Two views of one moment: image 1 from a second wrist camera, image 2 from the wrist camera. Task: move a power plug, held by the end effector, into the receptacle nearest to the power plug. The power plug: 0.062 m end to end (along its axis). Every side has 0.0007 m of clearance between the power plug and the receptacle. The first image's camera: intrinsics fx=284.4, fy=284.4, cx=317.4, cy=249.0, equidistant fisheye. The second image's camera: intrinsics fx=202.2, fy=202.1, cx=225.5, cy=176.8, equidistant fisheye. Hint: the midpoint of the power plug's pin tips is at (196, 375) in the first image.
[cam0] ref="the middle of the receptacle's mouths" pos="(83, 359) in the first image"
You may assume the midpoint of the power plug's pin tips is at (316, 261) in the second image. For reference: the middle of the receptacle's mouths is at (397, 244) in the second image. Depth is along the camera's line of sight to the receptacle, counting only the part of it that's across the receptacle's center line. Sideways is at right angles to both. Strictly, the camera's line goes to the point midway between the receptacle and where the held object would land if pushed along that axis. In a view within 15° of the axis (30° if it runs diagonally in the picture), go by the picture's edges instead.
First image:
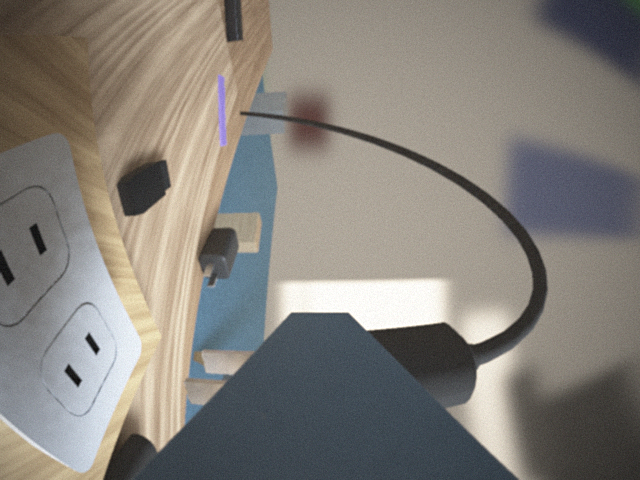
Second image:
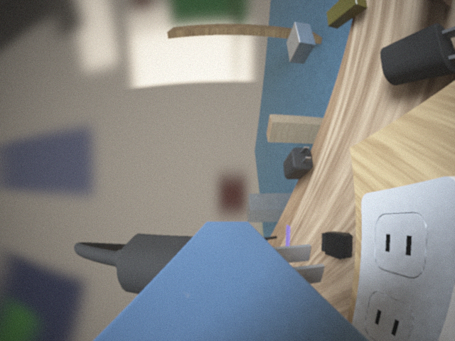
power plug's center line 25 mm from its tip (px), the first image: (300, 377)
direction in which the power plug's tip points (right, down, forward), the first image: [-1.00, 0.04, -0.03]
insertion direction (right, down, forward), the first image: [-1.00, 0.00, -0.01]
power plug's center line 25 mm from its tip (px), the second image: (241, 267)
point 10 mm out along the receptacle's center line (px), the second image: (381, 248)
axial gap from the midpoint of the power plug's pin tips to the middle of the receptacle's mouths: 38.5 mm
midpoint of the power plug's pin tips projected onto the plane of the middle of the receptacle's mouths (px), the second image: (395, 246)
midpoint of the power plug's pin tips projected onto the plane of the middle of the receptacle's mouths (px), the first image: (83, 353)
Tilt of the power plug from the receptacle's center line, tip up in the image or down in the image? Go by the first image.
down
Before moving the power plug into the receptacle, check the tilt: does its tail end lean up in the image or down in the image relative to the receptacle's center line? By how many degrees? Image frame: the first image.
2° up
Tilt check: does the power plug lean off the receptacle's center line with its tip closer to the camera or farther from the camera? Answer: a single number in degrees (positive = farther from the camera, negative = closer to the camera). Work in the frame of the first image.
-1
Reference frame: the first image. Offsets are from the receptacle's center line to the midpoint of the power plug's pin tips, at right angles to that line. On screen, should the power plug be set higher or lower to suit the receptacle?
lower
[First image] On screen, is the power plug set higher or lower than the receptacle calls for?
higher
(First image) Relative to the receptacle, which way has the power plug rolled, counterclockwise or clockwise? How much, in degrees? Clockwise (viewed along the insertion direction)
20° clockwise
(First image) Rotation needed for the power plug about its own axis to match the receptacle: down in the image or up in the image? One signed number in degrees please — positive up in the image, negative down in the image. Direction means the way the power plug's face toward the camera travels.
-20
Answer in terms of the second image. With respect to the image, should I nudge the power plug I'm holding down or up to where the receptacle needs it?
up
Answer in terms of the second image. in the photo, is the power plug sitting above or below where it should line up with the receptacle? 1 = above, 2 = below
2
